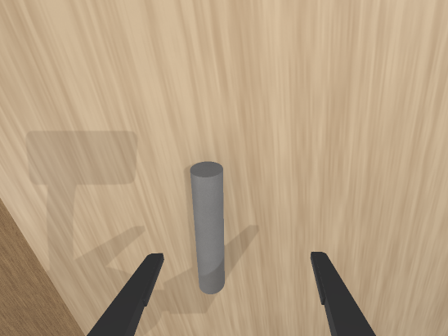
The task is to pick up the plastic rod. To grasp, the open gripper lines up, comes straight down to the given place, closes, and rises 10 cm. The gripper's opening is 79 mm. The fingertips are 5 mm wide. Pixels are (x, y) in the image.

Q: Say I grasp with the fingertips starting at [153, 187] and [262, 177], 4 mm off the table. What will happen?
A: It's held firmly, and lifts cleanly.
